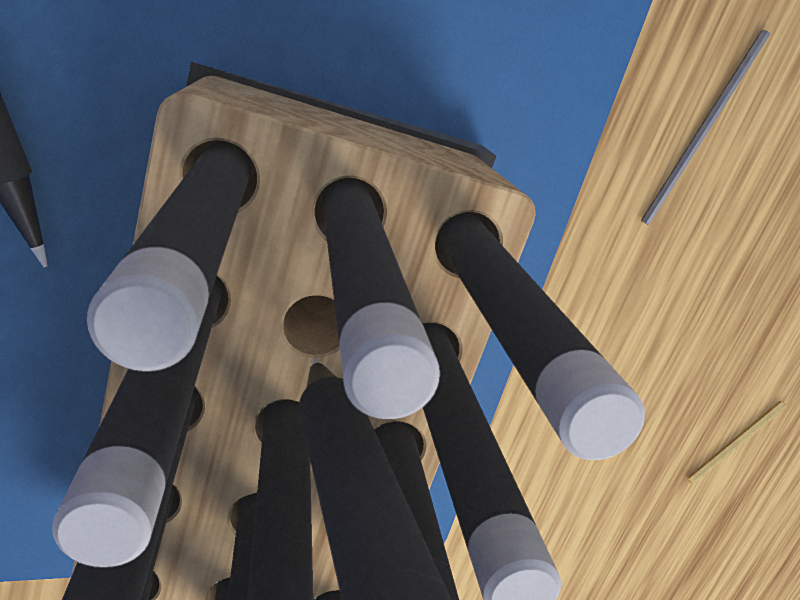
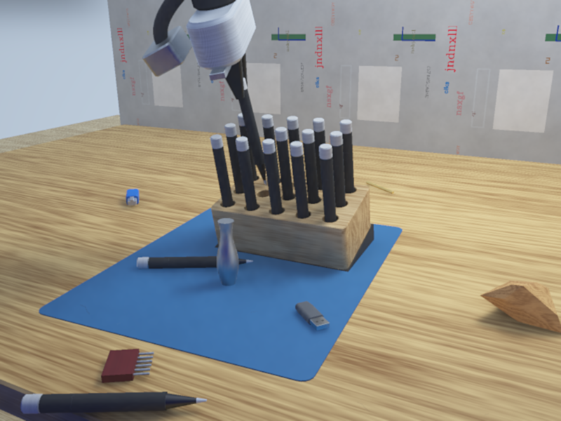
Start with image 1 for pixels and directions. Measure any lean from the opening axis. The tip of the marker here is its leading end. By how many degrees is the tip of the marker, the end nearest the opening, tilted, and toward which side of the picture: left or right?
6° to the left

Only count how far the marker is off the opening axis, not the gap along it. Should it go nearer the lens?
Yes

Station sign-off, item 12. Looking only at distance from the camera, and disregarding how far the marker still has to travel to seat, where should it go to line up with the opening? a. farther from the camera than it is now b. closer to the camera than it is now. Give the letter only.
b

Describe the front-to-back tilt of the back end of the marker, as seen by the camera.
Leaning toward the camera

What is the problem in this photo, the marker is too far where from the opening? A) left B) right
A

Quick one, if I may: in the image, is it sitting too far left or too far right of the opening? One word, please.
left

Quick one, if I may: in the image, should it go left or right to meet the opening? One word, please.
right
